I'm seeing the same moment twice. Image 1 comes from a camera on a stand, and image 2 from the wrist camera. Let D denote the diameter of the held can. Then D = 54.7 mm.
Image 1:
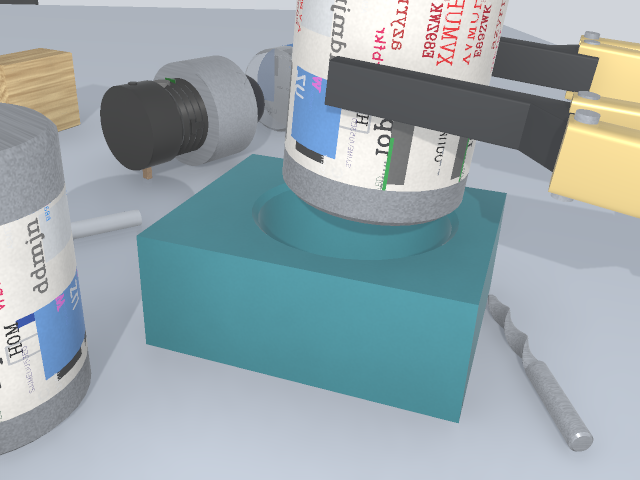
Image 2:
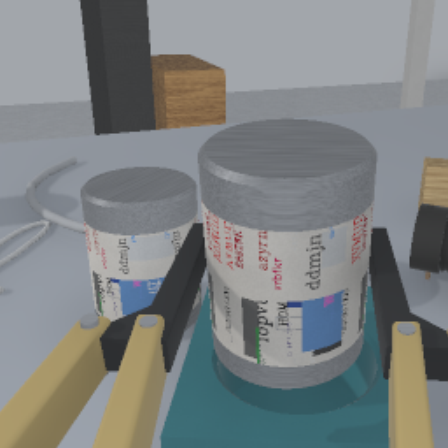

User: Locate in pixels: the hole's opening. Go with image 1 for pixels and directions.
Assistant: [355, 211]
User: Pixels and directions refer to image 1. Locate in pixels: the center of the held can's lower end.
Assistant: [371, 186]
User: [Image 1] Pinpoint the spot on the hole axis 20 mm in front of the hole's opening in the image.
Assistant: [359, 151]
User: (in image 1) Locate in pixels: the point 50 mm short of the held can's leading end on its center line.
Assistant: [398, 16]
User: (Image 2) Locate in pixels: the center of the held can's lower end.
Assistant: [288, 338]
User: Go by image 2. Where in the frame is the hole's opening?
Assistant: [297, 353]
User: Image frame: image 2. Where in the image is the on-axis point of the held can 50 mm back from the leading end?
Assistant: [288, 217]
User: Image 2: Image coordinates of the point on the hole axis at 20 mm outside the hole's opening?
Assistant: [299, 309]
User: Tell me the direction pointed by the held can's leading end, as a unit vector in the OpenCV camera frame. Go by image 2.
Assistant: [-0.01, 0.88, 0.47]
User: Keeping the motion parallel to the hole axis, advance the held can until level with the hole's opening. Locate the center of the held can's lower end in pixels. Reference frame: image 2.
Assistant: [287, 362]
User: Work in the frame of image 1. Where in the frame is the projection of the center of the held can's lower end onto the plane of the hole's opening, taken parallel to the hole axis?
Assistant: [368, 219]
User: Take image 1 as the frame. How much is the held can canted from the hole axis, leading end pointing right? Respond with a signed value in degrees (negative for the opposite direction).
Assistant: -4
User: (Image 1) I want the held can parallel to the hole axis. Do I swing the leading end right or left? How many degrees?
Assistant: right, 4°
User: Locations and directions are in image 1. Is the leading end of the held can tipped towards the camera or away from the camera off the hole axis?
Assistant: away
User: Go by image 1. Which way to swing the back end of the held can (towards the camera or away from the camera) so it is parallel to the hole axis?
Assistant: away
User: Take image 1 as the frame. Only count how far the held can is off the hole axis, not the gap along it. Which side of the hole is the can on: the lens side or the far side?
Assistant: the lens side
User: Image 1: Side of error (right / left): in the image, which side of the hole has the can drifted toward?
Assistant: Right
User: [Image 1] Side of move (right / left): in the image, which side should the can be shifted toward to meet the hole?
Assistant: Left
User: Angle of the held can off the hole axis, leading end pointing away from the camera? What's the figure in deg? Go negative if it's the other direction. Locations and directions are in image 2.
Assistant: 5
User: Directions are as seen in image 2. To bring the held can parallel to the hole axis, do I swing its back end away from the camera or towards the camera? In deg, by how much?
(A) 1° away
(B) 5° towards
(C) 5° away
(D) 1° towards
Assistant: C
